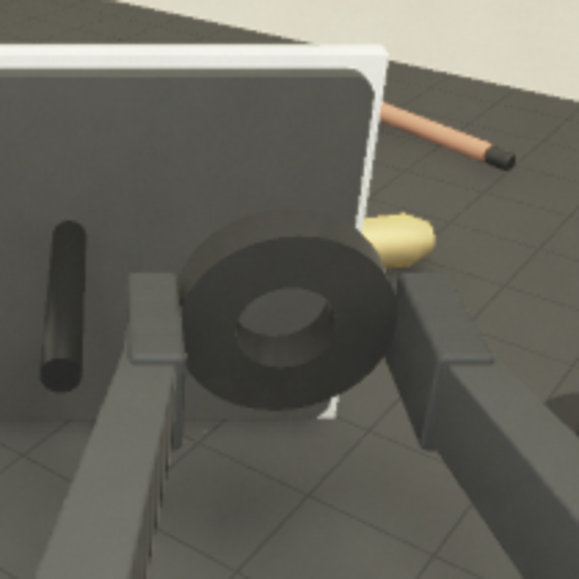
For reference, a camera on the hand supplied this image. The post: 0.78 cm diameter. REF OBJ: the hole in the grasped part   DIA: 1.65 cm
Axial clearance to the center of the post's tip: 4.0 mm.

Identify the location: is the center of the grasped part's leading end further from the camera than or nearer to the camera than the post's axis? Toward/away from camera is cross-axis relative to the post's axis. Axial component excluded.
nearer

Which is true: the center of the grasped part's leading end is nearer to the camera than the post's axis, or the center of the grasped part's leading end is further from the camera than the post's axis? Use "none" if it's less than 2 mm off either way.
nearer

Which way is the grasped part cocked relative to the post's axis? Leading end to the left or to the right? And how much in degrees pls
0°

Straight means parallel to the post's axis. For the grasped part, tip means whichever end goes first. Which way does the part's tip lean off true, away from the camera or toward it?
Toward

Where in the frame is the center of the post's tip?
[60, 375]

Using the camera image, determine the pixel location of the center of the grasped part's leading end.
[278, 298]

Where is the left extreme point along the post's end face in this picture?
[39, 377]

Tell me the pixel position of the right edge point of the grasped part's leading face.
[385, 288]

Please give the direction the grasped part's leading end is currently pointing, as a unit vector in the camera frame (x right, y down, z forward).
[-0.01, -0.61, 0.79]

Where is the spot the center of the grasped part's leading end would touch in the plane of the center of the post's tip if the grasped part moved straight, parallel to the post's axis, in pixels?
[275, 285]
